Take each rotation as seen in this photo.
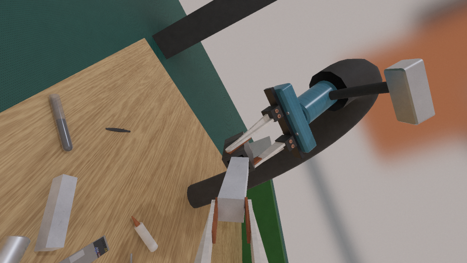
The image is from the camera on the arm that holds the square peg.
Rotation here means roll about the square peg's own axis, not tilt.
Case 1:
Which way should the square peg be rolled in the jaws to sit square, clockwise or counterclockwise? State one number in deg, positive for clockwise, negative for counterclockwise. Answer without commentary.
0
